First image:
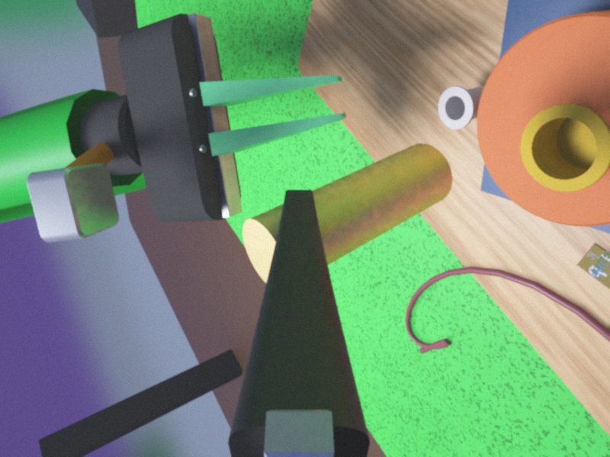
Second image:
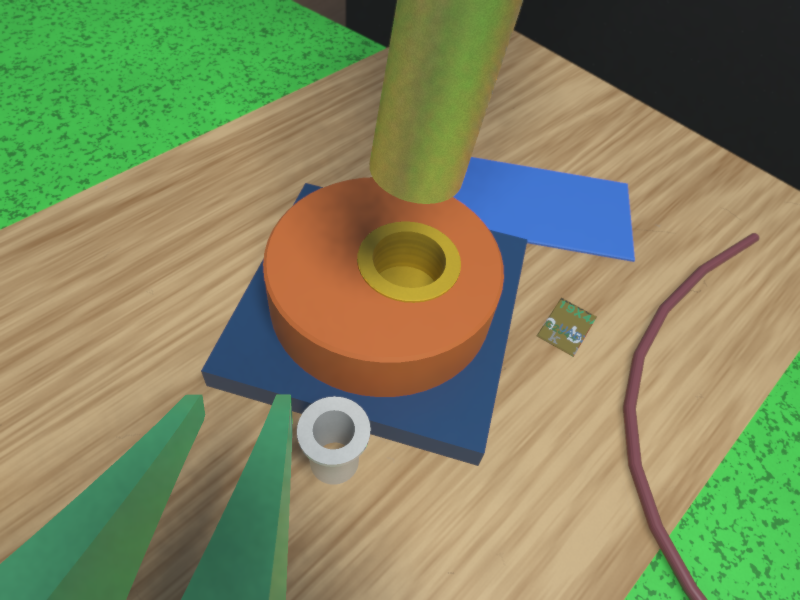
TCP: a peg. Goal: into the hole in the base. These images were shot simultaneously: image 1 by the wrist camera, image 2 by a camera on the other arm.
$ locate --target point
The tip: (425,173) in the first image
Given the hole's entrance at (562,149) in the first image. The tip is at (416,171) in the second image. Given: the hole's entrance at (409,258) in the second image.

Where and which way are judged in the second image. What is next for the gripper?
Tilt the peg's rear end 5° left and 3° to the near side, pivoting on its tip. Move the peg 1.6 mm right and 22.6 mm to the far side. Then guide it straight in.

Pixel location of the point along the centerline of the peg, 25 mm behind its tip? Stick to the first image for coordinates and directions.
(384,194)

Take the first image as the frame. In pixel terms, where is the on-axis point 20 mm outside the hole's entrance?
(536,159)

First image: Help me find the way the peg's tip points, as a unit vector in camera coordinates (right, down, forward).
[0.79, -0.39, 0.48]

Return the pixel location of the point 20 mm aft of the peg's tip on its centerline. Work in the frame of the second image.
(432,108)

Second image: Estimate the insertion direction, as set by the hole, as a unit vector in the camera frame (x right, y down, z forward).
[-0.08, 0.59, 0.80]

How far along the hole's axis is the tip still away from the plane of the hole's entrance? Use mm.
63.2 mm

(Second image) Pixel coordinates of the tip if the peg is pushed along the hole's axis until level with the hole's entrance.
(398,305)

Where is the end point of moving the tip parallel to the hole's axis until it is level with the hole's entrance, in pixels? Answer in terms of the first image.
(514,143)
